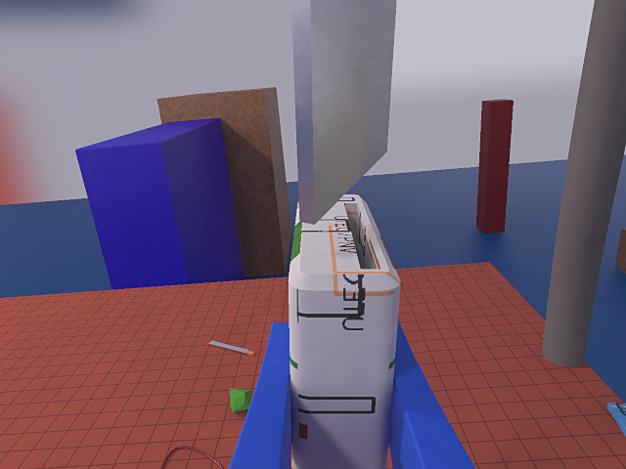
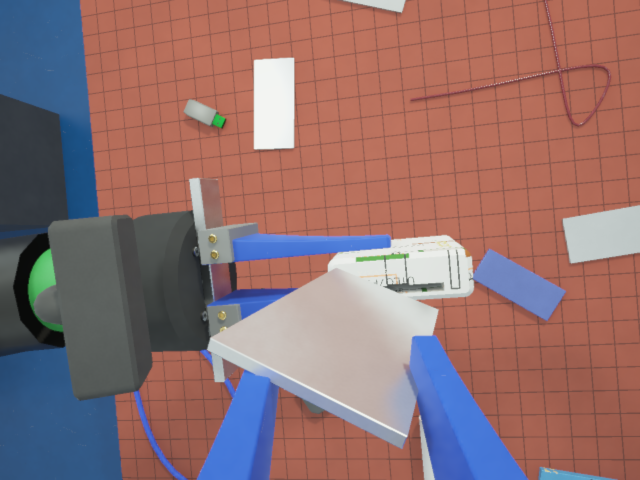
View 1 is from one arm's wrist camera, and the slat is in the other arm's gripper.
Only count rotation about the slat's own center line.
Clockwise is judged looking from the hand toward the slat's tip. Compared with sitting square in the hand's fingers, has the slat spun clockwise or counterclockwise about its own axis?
clockwise

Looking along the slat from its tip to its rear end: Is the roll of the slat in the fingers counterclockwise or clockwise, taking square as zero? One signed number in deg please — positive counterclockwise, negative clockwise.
19.4
